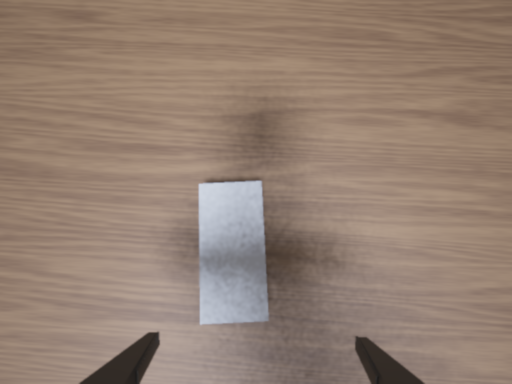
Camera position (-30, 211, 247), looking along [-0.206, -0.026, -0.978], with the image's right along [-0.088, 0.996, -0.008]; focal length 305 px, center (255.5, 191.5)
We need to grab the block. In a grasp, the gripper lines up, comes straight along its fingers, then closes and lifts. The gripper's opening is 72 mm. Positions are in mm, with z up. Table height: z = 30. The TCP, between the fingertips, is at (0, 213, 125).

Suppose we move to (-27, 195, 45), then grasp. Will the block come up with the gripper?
Yes

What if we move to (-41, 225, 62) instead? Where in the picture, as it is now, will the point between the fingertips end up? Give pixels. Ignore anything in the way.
(283, 240)

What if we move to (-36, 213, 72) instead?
(263, 246)

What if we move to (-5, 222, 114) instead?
(280, 320)

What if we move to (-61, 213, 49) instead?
(265, 209)
